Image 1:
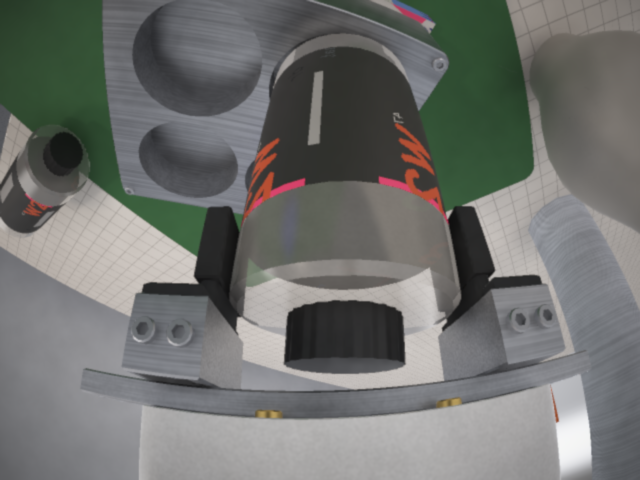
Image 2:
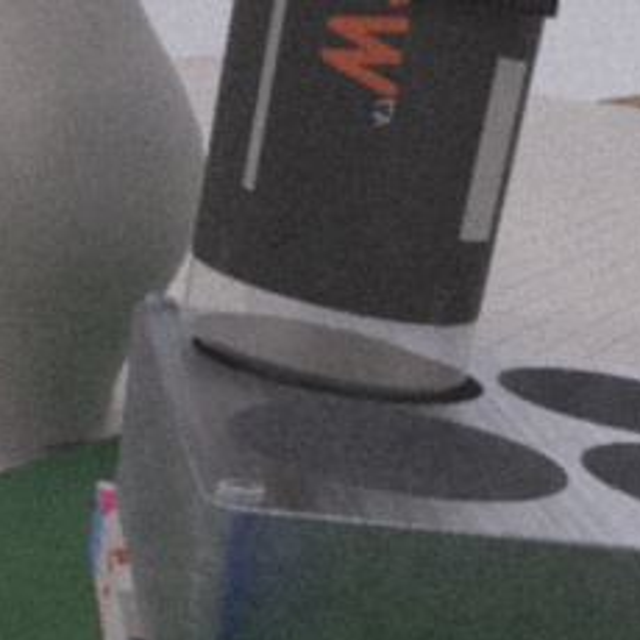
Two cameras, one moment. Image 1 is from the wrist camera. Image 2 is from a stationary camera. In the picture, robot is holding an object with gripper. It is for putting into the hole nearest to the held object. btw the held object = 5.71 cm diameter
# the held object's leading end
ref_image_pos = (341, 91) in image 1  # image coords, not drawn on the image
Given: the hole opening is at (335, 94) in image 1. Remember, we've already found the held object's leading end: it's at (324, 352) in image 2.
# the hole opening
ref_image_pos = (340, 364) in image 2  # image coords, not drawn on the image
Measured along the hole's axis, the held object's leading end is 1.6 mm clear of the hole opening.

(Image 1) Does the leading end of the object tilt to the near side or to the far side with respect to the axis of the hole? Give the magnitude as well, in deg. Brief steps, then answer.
If it were straight, the object would be seen about 31° from end-on
It's seen about 33° from end-on
Its tail end leans 33 - 31 = 2° to the far side, so its leading end points to the near side
Final answer: Near side, 2°

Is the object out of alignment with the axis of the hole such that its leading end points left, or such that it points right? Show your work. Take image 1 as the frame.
Leading end at (341, 91)
50 mm back along its center line: (344, 176)
If it were straight, that would be at (351, 172)
The difference has a component of 7.4 px left
At about 3.14 px/mm, that's 7.4 / 3.14 = 2.4 mm
Its tail end leans asin(2.4 / 50) = 3° that way, so its leading end points right
Final answer: Right

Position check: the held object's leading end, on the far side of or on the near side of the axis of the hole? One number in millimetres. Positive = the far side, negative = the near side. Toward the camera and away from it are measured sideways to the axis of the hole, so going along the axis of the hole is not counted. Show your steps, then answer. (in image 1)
Image 1: leading end at (341, 91), hole at (335, 94)
Image 2: leading end at (324, 352), hole at (340, 364)
Let g be the gap along the axis, d the offset away from image 1's camera, and s the offset to the right in image 1
s ≈ 2.8 mm
In image 1 it looks -1.1 mm out along the axis: 0.52 g + 0.85 d - 0.02 s = -1.1
In image 2 it looks 1.8 mm out along the axis: 0.98 g + 0.12 d + 0.16 s = 1.8
Solving: g = 1.7 mm, d = -2.2 mm
Final answer: -2.2

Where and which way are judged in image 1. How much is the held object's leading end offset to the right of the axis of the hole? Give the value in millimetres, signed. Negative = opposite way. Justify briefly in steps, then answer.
Leading end at (341, 91), hole at (335, 94)
Gap along the axis ≈ 1.6 mm
Pushed straight in, it lands at (341, 89)
Its miss has a component of 6.5 px right
Scale that way ≈ 2.3 px/mm
Offset = 6.5 / 2.3 = 2.8 mm
Final answer: +2.8

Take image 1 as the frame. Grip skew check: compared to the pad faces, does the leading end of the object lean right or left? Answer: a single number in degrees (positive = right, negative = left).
+3
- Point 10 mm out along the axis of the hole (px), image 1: (336, 106)
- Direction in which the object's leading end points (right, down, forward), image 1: [0.03, -0.86, 0.51]
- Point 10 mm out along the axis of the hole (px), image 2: (347, 315)
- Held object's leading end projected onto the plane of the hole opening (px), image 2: (323, 360)

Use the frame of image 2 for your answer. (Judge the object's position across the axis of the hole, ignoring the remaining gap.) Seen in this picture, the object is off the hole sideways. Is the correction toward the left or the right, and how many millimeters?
Toward the right, 3.5 mm
